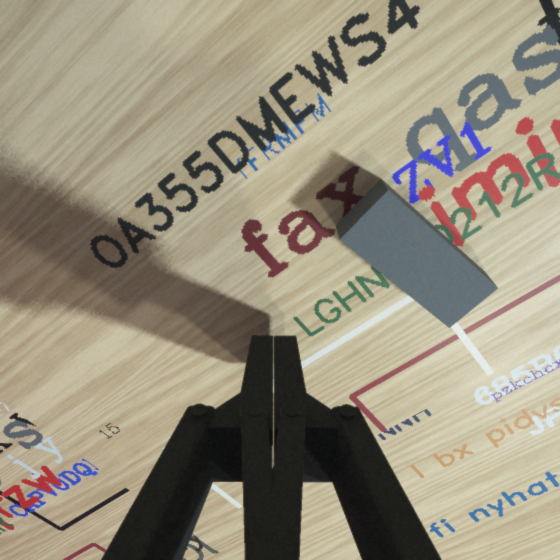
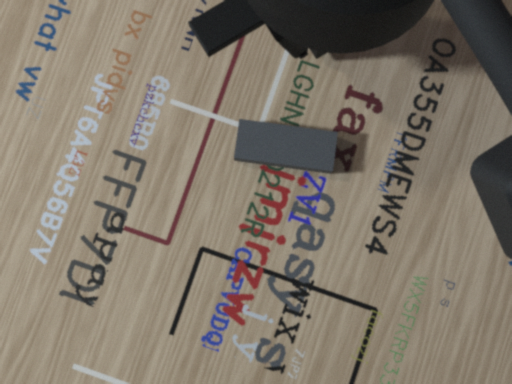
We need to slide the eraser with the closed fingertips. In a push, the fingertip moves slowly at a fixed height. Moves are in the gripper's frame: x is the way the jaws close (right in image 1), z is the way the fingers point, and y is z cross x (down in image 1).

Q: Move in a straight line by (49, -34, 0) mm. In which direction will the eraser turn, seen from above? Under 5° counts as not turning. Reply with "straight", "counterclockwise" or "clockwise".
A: counterclockwise
